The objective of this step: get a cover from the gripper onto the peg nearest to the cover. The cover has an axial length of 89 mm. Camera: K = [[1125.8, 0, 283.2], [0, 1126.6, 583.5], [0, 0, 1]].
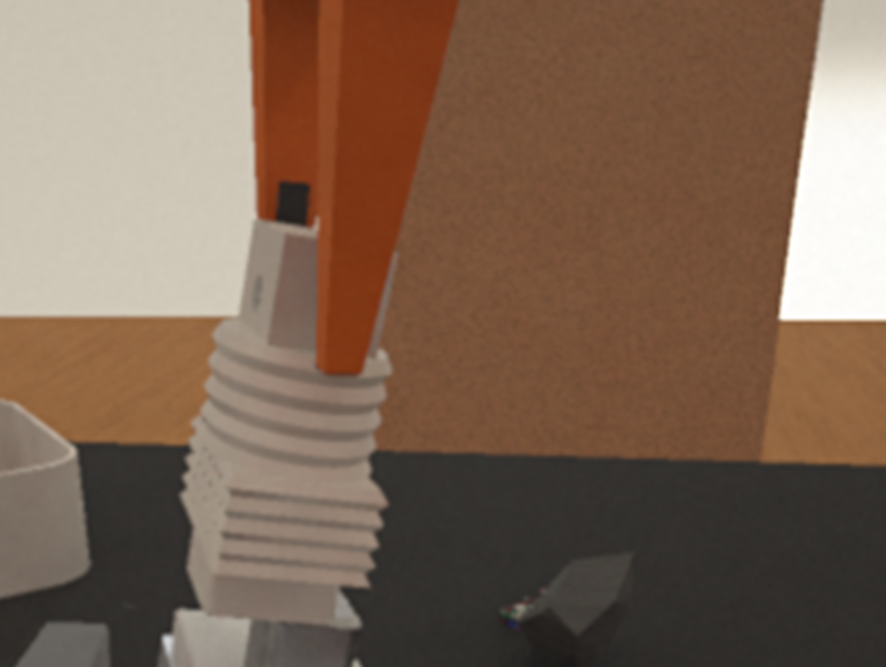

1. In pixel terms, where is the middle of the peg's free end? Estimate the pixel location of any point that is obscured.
(308, 599)
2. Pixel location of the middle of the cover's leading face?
(257, 595)
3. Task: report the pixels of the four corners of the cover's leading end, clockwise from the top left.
(186, 566), (304, 577), (334, 626), (204, 616)
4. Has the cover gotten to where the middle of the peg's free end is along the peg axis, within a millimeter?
Yes
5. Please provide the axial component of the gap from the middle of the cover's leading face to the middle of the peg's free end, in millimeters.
0.4 mm
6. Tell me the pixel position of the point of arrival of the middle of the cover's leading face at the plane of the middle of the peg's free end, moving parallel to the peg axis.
(257, 596)
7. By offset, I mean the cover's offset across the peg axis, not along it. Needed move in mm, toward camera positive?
-4.5 mm
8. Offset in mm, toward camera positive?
4.5 mm
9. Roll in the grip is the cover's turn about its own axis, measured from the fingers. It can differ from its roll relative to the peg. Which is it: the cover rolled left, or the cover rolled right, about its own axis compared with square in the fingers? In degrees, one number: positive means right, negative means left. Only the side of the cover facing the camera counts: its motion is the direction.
0
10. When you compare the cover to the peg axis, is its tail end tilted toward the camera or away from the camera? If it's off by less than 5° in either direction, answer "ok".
ok
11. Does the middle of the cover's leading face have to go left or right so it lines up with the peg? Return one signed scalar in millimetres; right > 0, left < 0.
13.1
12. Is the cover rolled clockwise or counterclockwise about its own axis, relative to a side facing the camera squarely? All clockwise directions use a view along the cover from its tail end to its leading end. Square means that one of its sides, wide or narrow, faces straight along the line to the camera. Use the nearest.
Counterclockwise
